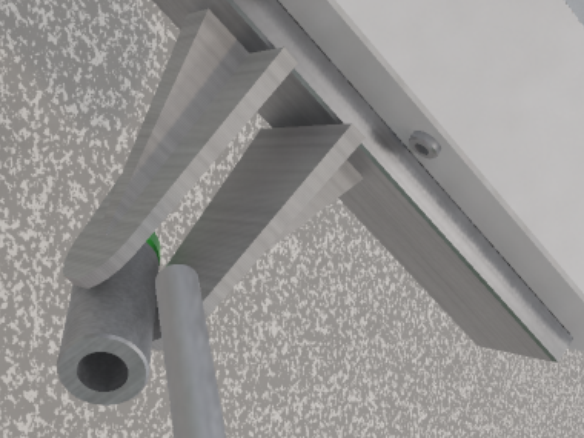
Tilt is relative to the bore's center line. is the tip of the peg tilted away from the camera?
no
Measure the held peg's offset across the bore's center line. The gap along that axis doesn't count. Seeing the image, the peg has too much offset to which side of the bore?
The right
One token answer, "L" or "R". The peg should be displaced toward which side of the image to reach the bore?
L
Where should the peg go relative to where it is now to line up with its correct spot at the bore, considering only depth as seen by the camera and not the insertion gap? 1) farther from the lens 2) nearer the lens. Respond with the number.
1
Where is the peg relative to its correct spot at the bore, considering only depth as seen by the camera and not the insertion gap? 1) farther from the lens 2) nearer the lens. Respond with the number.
2
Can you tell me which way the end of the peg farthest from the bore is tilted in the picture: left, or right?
Right
